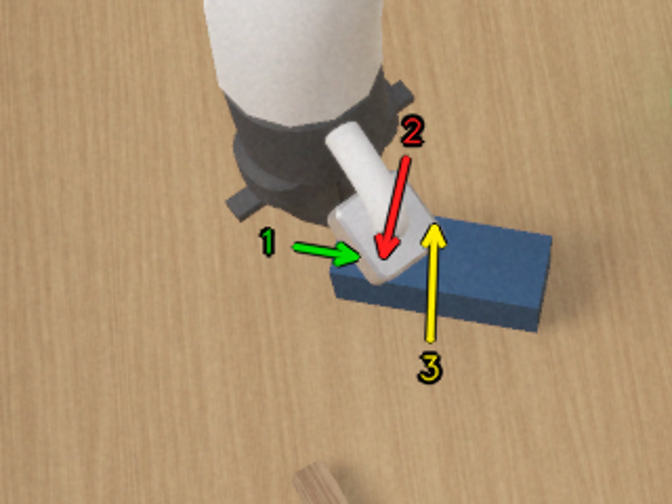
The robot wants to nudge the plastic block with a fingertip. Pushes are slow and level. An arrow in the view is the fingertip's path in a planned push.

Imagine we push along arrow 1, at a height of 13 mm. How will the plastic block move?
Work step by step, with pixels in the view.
The push goes from (296, 246) to (355, 256).
In the view, it goes mostly right.
The center of mass is at (442, 267).
The push's line passes through the center of mass.
Pushing right, through the center of mass, slides it with almost no turn.
Answer: It slides along with almost no turn.
